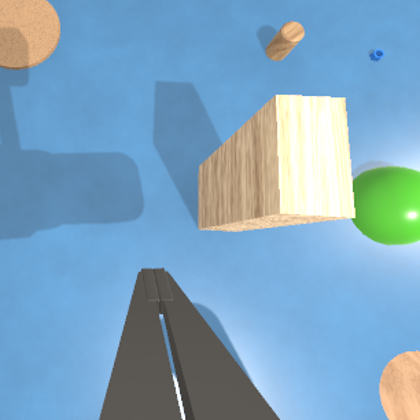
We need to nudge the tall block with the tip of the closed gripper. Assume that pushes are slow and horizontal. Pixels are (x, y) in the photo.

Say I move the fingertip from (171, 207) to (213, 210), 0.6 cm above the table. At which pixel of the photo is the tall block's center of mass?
(249, 183)

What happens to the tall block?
It slides, and turns counterclockwise by about 35° (seen from above).
